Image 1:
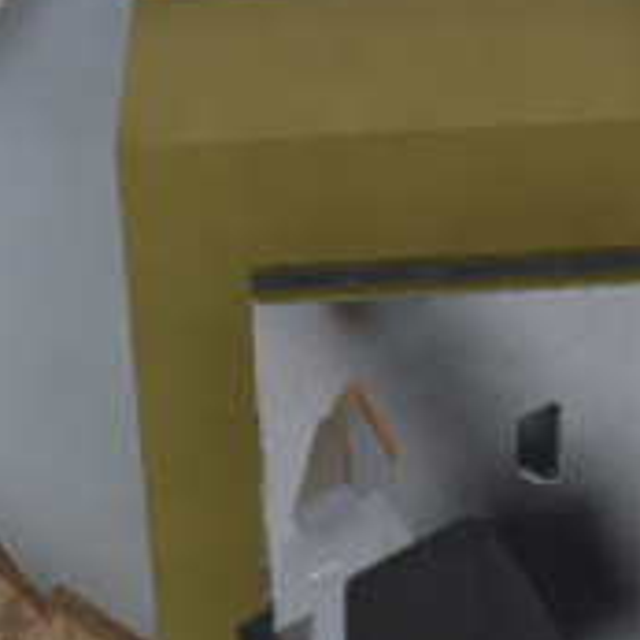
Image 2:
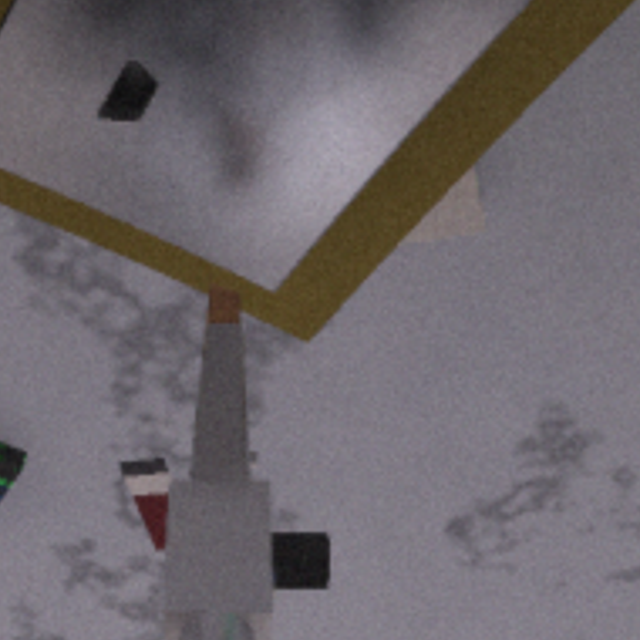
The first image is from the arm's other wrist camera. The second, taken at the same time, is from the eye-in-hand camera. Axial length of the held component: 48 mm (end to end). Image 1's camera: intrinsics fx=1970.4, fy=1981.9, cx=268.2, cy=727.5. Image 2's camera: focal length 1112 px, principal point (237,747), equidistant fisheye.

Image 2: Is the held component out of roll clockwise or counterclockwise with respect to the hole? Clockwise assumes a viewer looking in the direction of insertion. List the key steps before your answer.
Across its tip, its midline runs from (209,308) to (241,308)
Matched to the hole, that would run from (211,302) to (239,314)
So it's rolled about 30° counterclockwise
Answer: counterclockwise

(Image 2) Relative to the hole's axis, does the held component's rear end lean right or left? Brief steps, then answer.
Tip at (225,308)
30 mm back along its center line: (218,613)
If it were straight, that would be at (187,604)
The difference has a component of 32.6 px right
At about 15.08 px/mm, that's 32.6 / 15.08 = 2.2 mm
Its rear end leans asin(2.2 / 30) = 4° that way, so its tip points left
Answer: right

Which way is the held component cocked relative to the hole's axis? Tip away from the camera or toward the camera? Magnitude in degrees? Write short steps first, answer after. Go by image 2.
Tip at (225,308)
30 mm back along its center line: (218,613)
If it were straight, that would be at (187,604)
The difference has a component of 3.8 px away from the camera
At about 8.59 px/mm, that's 3.8 / 8.59 = 0.4 mm
Its rear end leans asin(0.4 / 30) = 1° that way, so its tip points toward the camera
Answer: 1 degree toward

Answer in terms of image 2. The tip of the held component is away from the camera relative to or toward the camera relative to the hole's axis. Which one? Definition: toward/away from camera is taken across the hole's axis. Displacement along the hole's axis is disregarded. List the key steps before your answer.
Image 2: tip at (225,308), hole at (130,96)
Image 1: tip at (359,419), hole at (538,444)
Let g be the gap along the axis, d the offset away from image 2's camera, and s the offset to the right in image 2
s ≈ 11.2 mm
In image 2 it looks 14.8 mm out along the axis: 0.51 g + 0.86 d - 0.1 s = 14.8
In image 1 it looks -6.2 mm out along the axis: 0.42 g - 0.9 d - 0.03 s = -6.2
Solving: g = 11.3 mm, d = 11.8 mm
Answer: away

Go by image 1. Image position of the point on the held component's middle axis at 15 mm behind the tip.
(360,515)

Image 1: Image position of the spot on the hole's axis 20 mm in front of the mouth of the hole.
(583,563)

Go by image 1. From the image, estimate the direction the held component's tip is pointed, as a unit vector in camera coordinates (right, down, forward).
[0.04, -0.53, 0.85]

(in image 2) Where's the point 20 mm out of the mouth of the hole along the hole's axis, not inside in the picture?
(88,235)

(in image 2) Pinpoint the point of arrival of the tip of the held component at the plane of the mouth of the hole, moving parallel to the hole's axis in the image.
(236,229)

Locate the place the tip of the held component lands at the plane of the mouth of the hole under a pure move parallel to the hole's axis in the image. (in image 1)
(348,359)
